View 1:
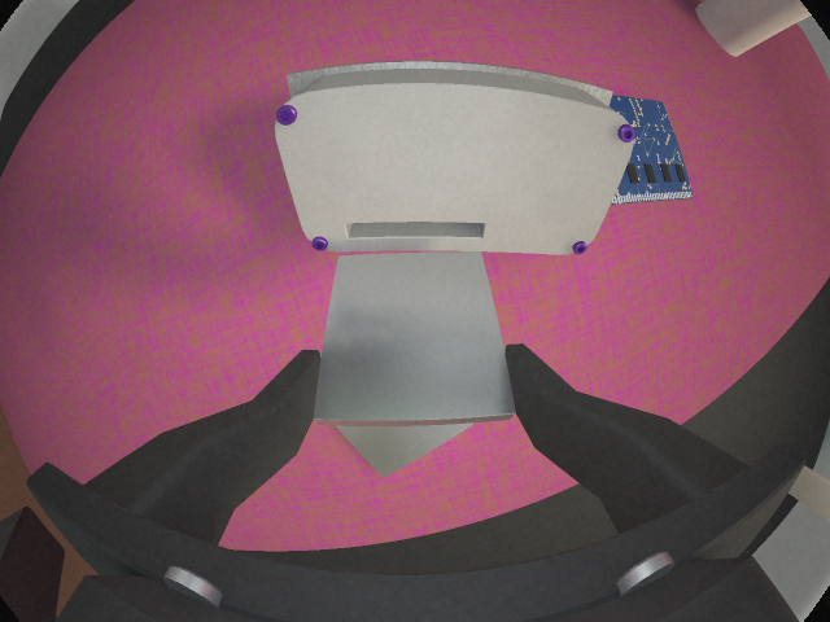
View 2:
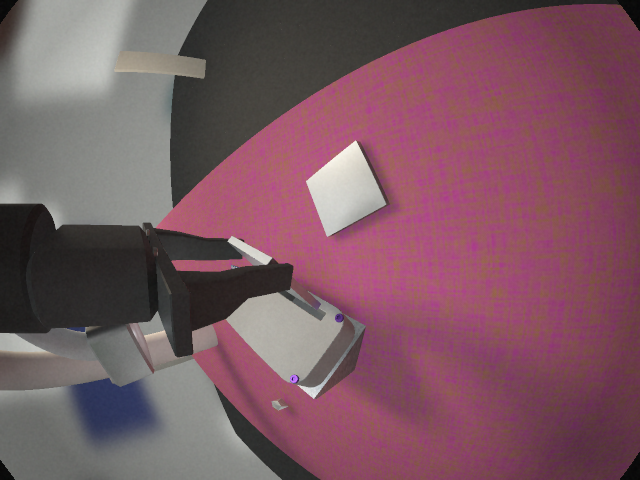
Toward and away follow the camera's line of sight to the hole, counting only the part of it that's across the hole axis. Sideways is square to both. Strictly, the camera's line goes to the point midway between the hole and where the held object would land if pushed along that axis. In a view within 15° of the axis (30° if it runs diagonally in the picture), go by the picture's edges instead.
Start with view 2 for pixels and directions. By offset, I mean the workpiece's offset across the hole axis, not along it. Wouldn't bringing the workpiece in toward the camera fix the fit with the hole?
No
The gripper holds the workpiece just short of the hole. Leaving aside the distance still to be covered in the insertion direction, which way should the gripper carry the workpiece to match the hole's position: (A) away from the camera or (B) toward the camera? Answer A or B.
A
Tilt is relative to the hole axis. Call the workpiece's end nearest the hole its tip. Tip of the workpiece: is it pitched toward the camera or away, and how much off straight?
Toward, 2°
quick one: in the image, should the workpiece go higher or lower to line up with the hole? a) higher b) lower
b
